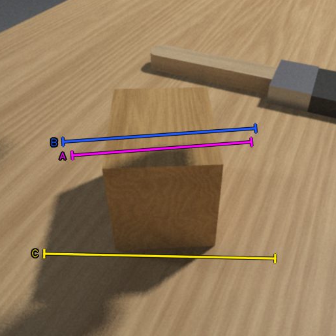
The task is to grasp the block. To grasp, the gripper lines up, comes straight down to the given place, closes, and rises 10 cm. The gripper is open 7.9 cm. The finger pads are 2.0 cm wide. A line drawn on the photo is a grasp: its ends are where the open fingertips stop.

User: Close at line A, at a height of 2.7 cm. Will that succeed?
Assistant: Yes
